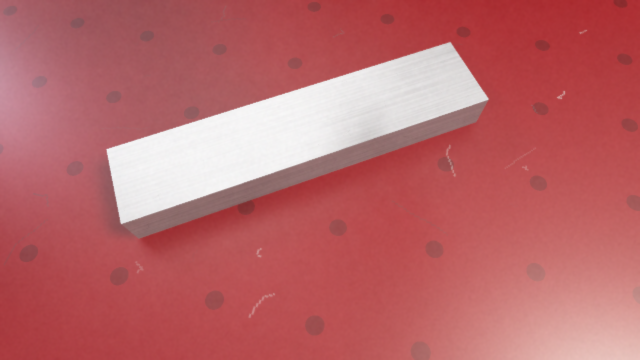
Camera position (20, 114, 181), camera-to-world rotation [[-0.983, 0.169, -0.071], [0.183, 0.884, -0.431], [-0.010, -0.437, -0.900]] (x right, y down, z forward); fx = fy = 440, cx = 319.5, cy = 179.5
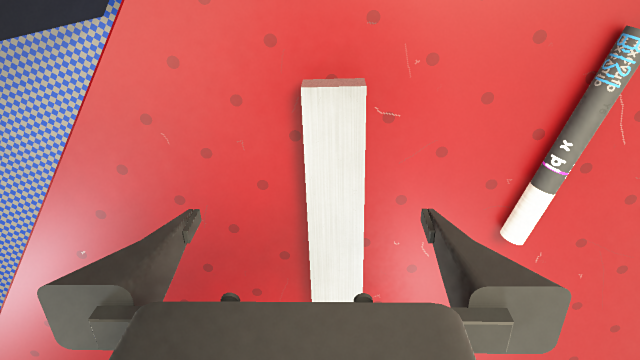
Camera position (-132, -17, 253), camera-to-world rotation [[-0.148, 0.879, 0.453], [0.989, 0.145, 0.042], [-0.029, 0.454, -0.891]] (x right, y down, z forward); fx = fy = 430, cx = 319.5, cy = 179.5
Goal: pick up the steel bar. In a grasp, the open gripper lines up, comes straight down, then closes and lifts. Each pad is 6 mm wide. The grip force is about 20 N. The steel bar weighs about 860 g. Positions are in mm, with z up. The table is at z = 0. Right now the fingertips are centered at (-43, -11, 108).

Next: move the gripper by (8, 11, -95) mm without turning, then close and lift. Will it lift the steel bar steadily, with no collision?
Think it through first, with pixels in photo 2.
Open fingertips: (261, 145) and (406, 144)
Their height above the table: 14 mm
Way in: clear.
The fingers overlap it by 5 mm from their tips.
Width at the pads: 35 mm
Once gripped, the pads press on it head-on.
Weight: about 860 g
Center of mass: (335, 207), 46 mm horizontally from the middle of where it's gripped
That's more twist than the pads can resist.
Answer: No.

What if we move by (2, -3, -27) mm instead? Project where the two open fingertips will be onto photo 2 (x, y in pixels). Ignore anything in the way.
(210, 185) and (402, 185)

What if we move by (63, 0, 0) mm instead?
(197, 329) and (385, 330)

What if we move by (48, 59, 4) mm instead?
(327, 328) and (525, 330)

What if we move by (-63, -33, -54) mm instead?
(163, 19) and (360, 15)

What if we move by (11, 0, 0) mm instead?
(200, 236) and (413, 236)

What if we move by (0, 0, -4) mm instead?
(204, 208) and (419, 208)

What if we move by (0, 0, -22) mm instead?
(214, 188) and (411, 187)
